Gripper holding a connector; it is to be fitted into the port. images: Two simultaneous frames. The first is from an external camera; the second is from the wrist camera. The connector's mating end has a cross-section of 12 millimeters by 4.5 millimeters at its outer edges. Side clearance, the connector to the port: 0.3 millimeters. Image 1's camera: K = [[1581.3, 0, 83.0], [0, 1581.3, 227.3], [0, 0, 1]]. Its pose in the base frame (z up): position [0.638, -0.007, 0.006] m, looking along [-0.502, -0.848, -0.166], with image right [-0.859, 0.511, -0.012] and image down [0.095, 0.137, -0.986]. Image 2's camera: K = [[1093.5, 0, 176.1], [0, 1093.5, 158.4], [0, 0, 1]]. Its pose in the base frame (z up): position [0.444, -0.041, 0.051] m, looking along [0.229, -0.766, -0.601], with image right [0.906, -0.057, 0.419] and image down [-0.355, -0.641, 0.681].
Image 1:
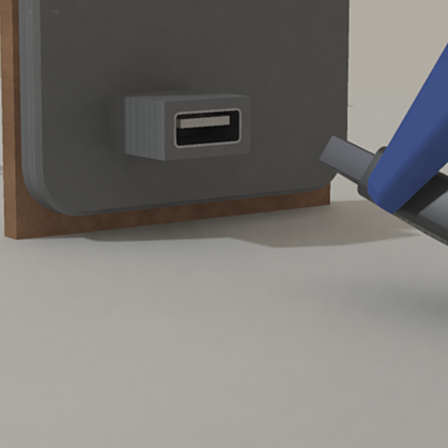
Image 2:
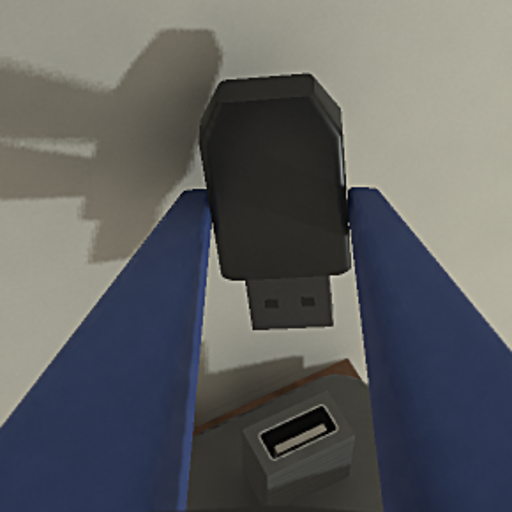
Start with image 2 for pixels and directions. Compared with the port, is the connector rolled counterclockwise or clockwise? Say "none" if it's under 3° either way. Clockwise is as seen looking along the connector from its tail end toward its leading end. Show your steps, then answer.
Across its leading end, its midline runs from [252, 320] to [333, 316]
Matched to the port, that would run from [257, 334] to [327, 303]
So it's rolled about 28° clockwise
So: clockwise
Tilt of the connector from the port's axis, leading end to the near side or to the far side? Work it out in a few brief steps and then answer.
If it were straight, the connector would be seen about 32° from end-on
It's seen about 43° from end-on
Its tail end leans 43 - 32 = 11° to the far side, so its leading end points to the near side
So: near side
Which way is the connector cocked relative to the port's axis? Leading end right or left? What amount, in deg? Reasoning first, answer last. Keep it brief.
Leading end at [292, 318]
30 mm back along its center line: [274, 163]
If it were straight, that would be at [298, 195]
The difference has a component of 26.4 px left
At about 7.69 px/mm, that's 26.4 / 7.69 = 3.4 mm
Its tail end leans asin(3.4 / 30) = 7° that way, so its leading end points right
So: right, 7°
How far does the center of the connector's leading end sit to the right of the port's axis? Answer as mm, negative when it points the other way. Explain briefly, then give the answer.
Leading end at [292, 318], port at [298, 432]
Gap along the axis ≈ 34.5 mm
Pushed straight in, it lands at [287, 423]
Its miss has a component of 11.0 px left
Scale that way ≈ 5.82 px/mm
Offset = 11.0 / 5.82 = 1.9 mm
So: -1.9
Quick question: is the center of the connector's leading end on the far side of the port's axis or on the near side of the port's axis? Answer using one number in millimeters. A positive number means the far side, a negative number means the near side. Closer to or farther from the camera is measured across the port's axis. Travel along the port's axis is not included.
1.4
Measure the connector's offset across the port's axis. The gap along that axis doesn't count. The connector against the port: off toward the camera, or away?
away
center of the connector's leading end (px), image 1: [350, 162]
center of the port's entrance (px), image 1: [208, 127]
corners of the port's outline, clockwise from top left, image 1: [175, 114], [239, 109], [239, 141], [175, 146]
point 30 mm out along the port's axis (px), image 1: [326, 144]
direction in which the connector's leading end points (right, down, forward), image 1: [-0.50, -0.35, 0.79]
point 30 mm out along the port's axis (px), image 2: [304, 343]
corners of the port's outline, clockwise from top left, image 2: [258, 434], [323, 405], [337, 429], [272, 460]
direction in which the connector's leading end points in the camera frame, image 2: [0.15, 0.78, 0.61]
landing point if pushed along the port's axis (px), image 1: [212, 141]
